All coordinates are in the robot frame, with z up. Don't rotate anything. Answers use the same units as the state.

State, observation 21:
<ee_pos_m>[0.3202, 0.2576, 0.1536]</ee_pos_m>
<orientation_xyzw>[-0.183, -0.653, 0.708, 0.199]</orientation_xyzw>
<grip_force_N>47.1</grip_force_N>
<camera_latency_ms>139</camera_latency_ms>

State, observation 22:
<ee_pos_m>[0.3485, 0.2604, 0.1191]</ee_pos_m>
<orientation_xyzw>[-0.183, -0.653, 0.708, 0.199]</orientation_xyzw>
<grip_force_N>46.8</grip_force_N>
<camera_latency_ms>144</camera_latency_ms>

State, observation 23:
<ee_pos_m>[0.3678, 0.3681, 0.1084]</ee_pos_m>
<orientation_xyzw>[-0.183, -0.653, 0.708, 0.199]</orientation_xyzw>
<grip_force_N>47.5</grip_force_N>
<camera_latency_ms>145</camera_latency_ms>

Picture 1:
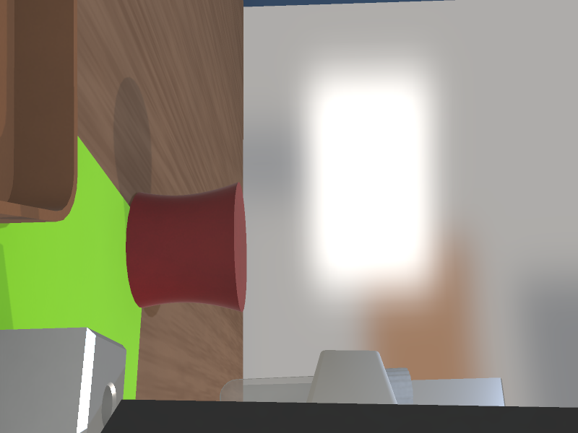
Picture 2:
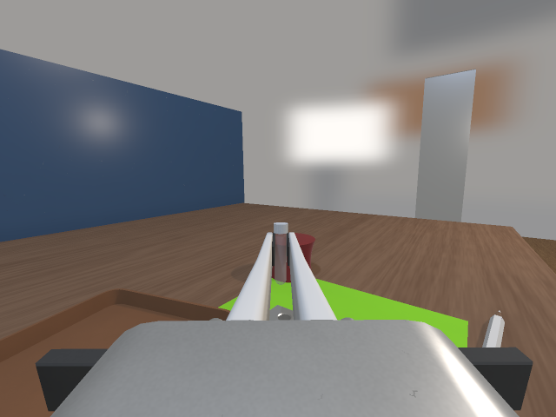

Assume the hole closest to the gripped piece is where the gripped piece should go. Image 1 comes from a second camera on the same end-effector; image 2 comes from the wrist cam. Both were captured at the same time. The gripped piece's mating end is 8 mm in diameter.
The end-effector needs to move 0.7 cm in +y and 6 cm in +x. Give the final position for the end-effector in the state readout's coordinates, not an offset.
[0.4278, 0.3751, 0.1084]

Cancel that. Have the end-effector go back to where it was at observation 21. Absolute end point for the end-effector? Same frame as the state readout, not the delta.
[0.3202, 0.2576, 0.1536]
